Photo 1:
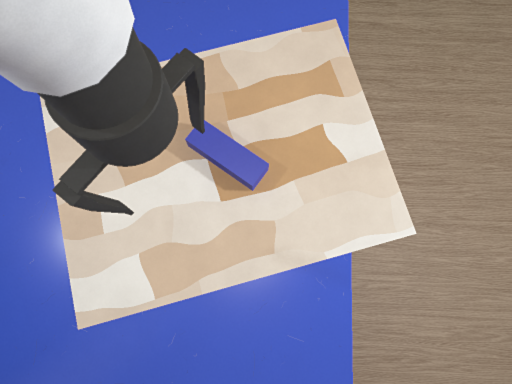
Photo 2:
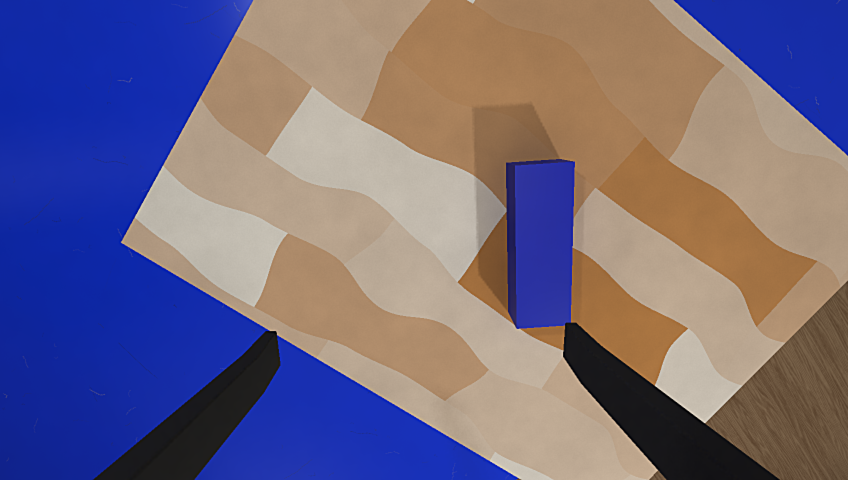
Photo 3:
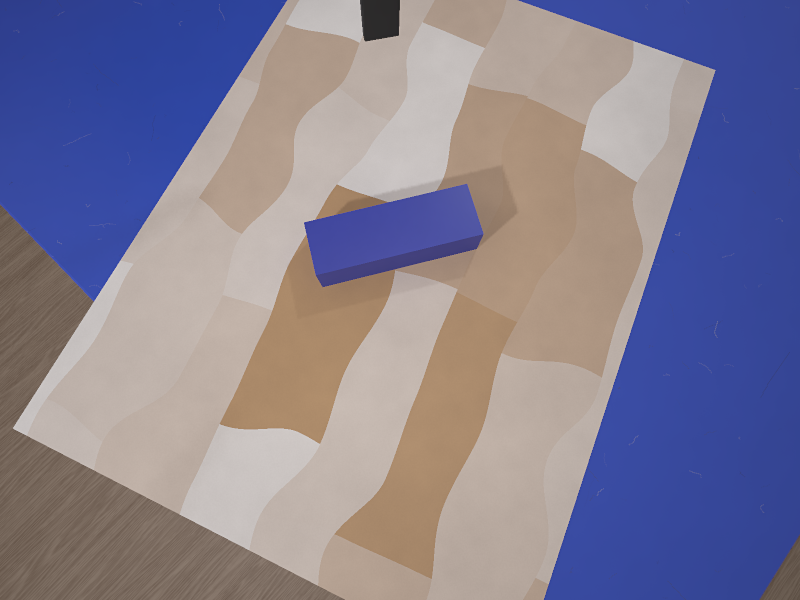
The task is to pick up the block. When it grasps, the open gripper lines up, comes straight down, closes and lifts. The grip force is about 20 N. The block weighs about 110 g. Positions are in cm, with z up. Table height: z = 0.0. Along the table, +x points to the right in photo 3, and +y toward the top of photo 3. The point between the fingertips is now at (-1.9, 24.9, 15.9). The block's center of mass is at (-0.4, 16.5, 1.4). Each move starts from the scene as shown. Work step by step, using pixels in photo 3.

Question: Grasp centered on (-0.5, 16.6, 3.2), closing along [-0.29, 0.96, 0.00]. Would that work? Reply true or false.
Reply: Open fingertips: (368, 157) and (415, 299)
Their height above the table: 3.2 cm
Way in: clear.
Between the pads: nothing. They close 0.4 cm short of it.
Answer: false

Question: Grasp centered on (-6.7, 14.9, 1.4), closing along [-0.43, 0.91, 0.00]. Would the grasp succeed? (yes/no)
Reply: Open fingertips: (274, 195) and (332, 326)
Their height above the table: 1.4 cm
Way in: clear.
The fingers overlap it by 1.5 cm from their tips.
They meet a corner or a slope.
That's too steep for friction to hold.
Answer: no
